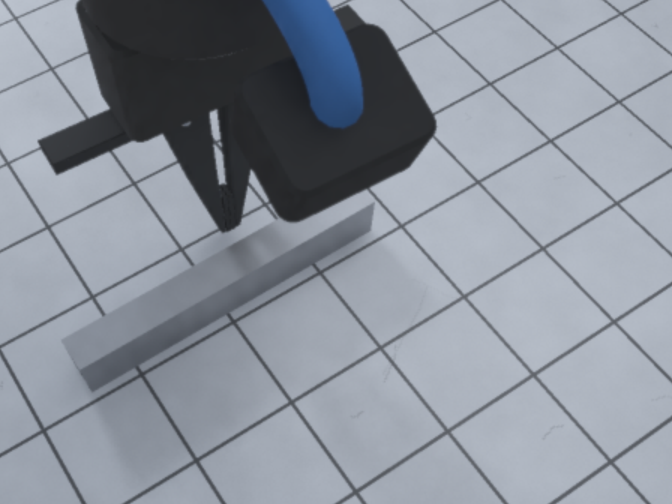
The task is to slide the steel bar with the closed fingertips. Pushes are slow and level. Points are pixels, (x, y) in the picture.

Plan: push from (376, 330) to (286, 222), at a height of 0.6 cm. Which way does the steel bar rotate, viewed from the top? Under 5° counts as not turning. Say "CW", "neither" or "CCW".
CCW
